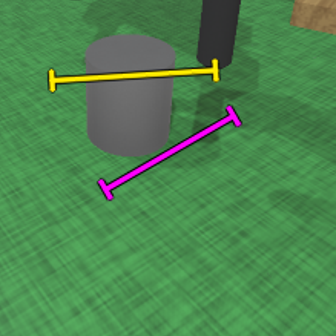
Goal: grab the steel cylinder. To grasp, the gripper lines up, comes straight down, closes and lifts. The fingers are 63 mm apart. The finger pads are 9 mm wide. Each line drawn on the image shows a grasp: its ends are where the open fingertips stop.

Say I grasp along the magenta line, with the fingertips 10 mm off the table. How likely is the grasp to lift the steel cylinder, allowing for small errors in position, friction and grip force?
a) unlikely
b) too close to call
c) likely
a
